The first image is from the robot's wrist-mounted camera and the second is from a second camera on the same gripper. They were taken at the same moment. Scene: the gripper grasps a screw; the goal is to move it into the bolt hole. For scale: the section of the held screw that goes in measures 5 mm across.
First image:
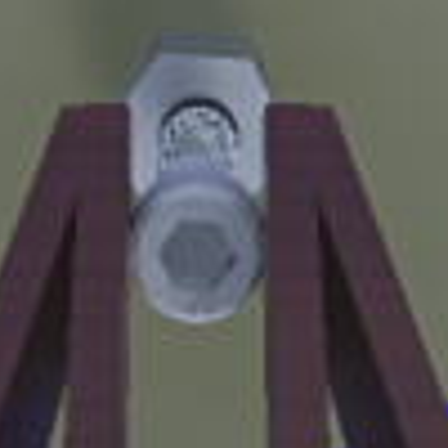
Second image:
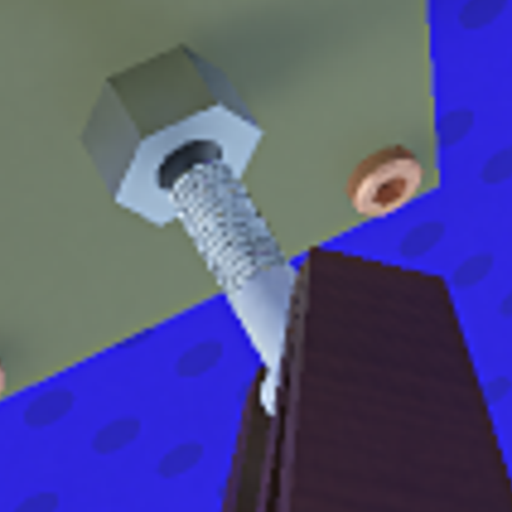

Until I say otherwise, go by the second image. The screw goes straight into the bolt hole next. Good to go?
Yes. It's lined up and straight, so slide it straight in.
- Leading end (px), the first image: (197, 144)
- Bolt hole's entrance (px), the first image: (199, 136)
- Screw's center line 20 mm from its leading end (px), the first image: (197, 246)
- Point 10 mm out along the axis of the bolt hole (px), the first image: (198, 181)
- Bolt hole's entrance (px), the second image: (189, 165)
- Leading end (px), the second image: (201, 184)
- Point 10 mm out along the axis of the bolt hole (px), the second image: (249, 266)
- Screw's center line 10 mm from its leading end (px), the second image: (262, 287)
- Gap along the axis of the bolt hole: 2.0 mm
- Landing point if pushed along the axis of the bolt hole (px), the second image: (189, 165)
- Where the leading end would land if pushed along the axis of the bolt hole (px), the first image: (198, 135)
